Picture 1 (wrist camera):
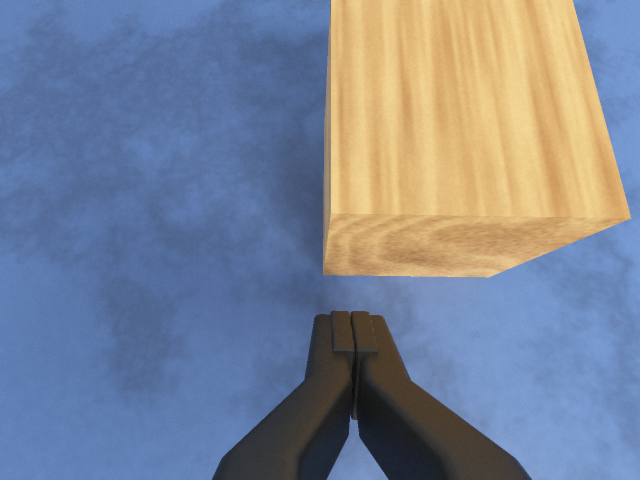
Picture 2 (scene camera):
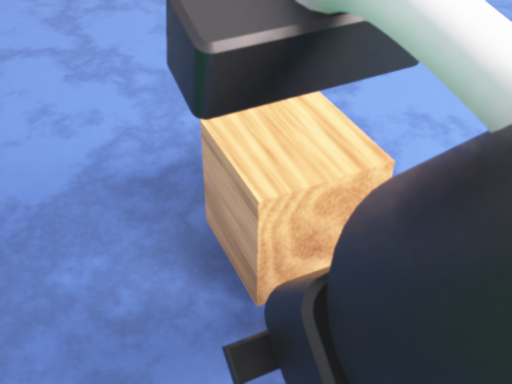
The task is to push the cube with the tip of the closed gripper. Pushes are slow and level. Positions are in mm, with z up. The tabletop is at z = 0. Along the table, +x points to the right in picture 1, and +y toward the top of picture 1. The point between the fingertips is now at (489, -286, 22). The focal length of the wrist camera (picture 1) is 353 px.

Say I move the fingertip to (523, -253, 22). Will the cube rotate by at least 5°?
Yes

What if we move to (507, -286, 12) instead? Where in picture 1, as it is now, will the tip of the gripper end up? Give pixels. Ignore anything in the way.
(403, 344)

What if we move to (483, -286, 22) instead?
(327, 343)

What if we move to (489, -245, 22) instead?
(344, 214)

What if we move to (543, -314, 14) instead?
(533, 447)
